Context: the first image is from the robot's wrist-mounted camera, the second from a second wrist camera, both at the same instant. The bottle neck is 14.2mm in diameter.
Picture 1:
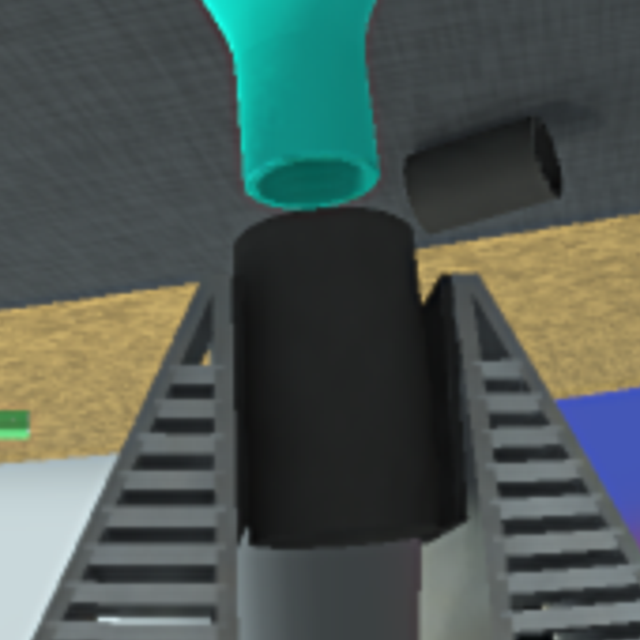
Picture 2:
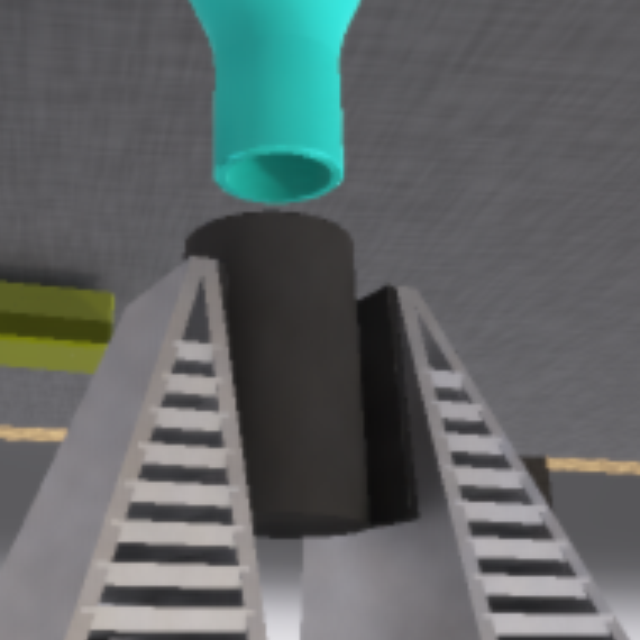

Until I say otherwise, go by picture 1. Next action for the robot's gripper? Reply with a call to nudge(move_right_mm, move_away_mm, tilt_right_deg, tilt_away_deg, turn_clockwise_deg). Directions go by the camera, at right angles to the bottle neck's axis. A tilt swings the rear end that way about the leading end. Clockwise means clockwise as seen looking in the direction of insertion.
nudge(-0.6, 2.1, 0, 0, 0)
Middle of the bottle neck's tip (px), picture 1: (312, 183)
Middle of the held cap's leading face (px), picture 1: (323, 240)
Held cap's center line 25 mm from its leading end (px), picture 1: (342, 489)
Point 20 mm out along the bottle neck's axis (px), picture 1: (329, 370)
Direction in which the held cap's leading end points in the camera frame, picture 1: [-0.04, -0.92, 0.39]
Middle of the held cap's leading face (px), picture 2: (267, 244)
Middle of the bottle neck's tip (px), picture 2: (278, 177)
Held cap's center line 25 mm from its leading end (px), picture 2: (273, 477)
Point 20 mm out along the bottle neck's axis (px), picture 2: (281, 353)
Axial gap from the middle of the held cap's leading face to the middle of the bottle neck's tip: 7.2 mm
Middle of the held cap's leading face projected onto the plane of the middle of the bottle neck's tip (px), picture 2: (267, 184)
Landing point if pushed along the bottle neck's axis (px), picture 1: (317, 174)

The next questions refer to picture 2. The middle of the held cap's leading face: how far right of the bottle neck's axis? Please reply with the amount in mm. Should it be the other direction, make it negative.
-1.3
